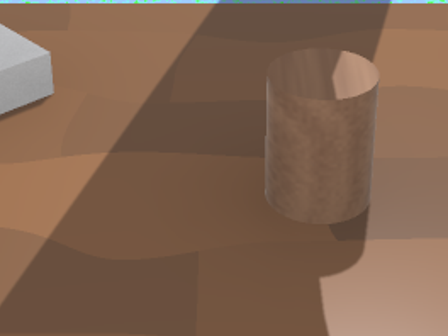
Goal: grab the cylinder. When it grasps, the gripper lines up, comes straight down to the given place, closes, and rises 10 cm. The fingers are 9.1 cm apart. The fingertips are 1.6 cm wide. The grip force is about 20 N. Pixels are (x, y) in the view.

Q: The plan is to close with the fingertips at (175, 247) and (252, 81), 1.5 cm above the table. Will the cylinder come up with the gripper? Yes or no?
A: No
